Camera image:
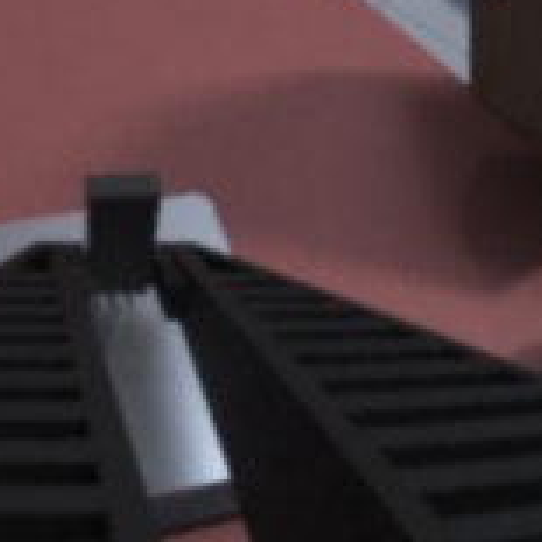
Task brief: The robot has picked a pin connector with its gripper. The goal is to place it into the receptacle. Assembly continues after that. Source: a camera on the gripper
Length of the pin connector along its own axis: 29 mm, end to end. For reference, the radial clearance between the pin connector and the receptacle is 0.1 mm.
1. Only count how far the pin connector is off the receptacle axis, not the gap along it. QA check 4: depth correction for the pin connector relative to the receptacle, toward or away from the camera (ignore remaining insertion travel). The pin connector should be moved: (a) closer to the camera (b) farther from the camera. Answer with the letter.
b

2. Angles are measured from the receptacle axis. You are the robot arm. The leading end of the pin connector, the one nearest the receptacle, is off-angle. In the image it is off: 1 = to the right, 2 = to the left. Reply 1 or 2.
1

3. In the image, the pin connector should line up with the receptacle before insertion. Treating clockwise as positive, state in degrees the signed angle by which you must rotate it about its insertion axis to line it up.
-11°

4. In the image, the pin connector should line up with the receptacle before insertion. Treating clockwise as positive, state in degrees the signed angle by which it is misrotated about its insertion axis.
+11°

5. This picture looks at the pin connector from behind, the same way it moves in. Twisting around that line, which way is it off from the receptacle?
Clockwise.

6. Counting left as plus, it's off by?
1.5 mm

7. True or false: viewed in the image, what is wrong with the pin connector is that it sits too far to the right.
False
